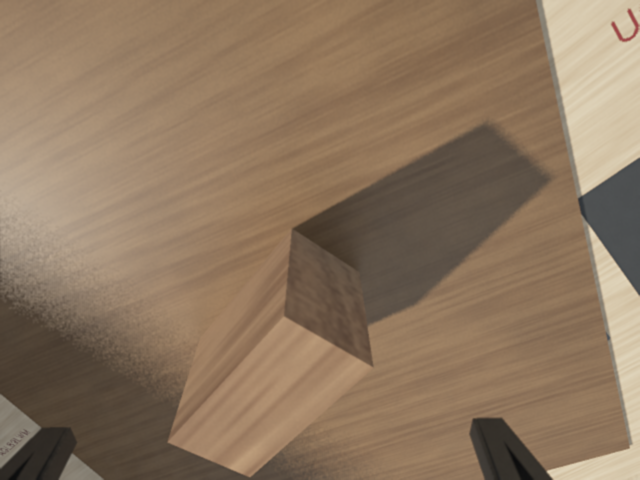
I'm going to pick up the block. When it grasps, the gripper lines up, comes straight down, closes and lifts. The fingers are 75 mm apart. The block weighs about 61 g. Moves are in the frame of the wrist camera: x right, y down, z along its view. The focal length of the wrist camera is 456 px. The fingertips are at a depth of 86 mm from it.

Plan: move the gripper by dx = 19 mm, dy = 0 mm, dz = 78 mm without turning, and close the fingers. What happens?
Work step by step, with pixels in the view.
Open fingertips: [244, 343] and [452, 338]
Their height above the table: 21 mm
Way in: a finger hits the block at [229, 402].
Answer: A finger hits the block on the way in.
